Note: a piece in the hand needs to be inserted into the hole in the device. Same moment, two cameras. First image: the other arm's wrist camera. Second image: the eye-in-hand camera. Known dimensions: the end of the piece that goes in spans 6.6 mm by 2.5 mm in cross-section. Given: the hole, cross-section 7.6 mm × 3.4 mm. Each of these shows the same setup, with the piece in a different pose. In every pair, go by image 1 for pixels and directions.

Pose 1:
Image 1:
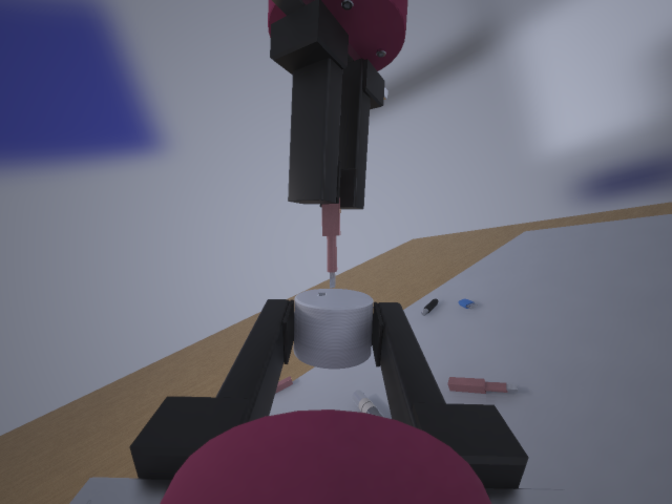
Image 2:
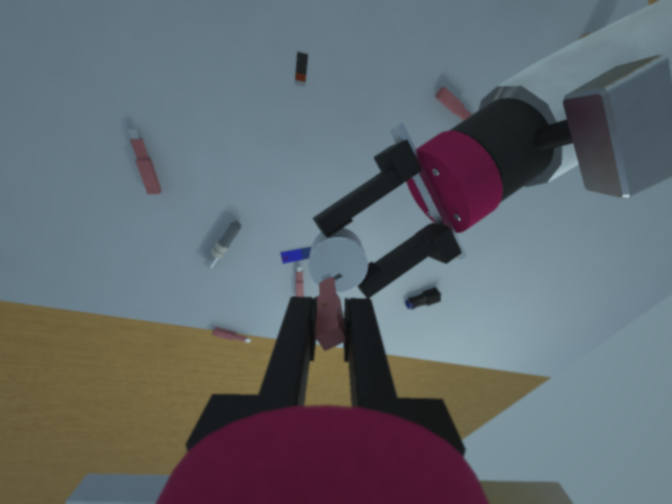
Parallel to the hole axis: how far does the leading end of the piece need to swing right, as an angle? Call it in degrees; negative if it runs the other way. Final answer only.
-3
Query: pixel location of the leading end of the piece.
[332, 286]

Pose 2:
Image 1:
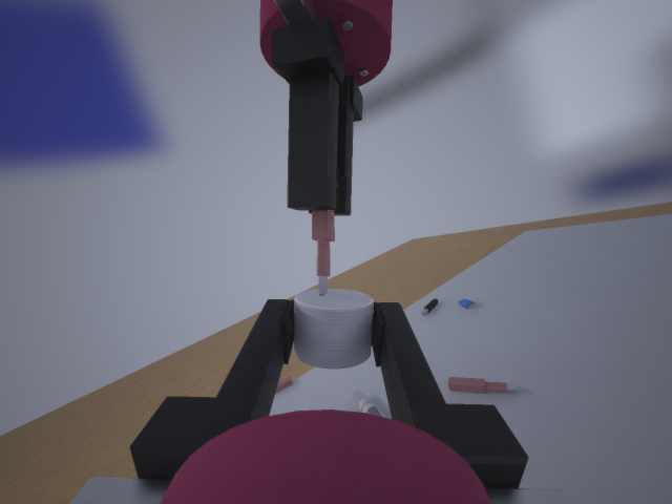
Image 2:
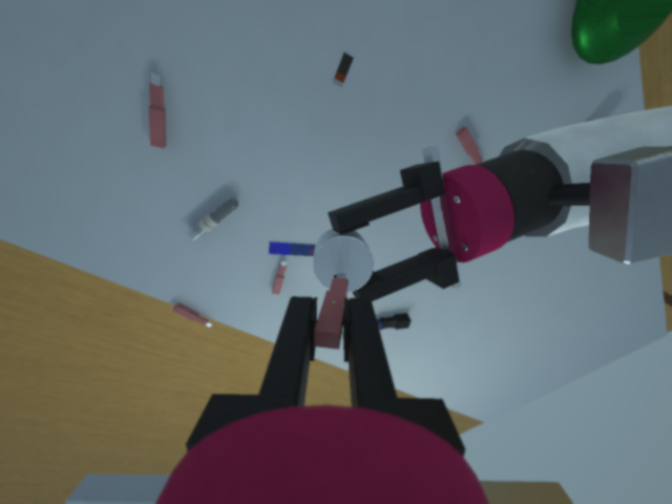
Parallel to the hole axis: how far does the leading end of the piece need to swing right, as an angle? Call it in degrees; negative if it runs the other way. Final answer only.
-1
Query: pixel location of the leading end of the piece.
[323, 293]

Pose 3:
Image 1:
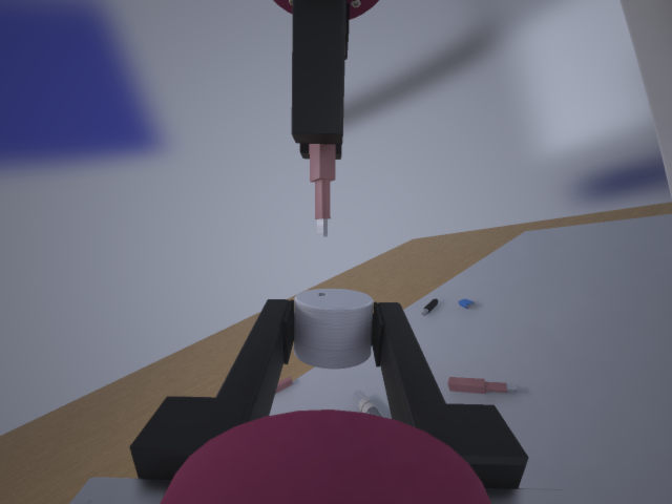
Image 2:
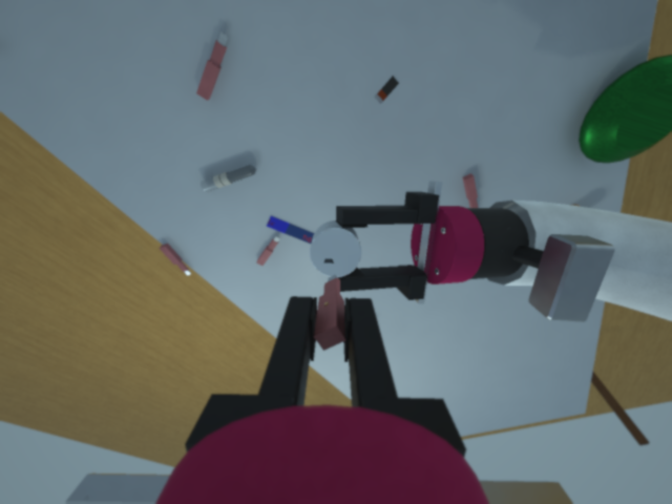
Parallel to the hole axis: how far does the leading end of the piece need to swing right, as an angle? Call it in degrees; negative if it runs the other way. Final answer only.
-2
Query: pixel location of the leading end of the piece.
[322, 236]

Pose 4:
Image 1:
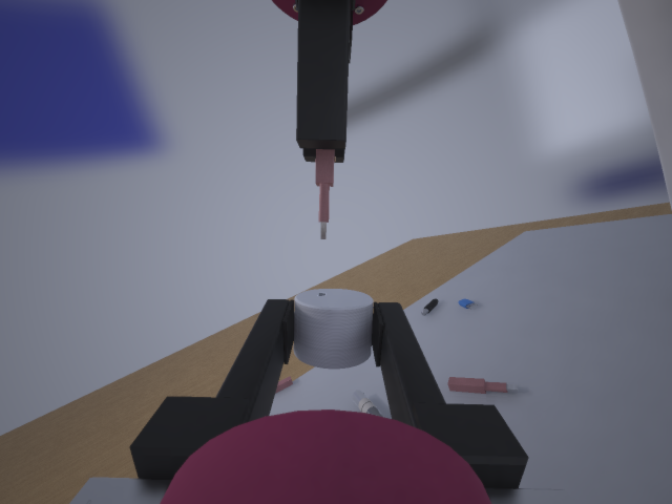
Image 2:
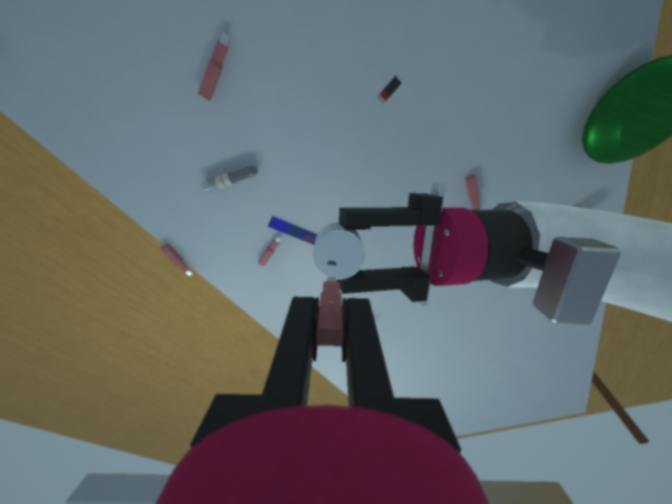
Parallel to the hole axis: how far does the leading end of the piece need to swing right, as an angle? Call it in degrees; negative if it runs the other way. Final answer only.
0
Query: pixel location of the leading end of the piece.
[323, 239]

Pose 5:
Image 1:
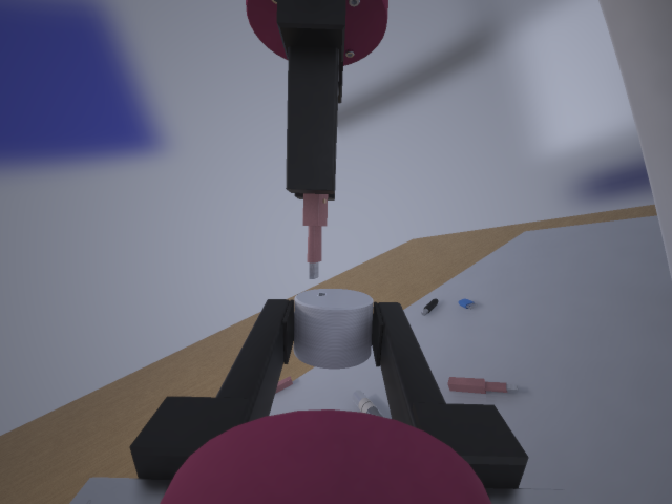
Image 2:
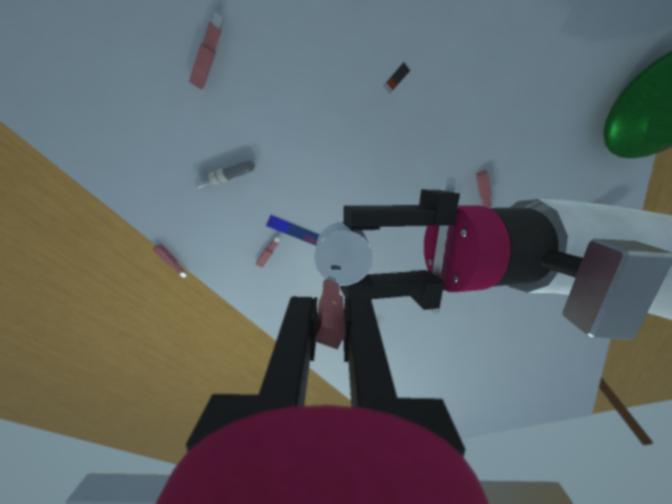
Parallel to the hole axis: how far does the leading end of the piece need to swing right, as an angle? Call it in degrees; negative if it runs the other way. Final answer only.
0
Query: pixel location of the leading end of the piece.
[314, 278]
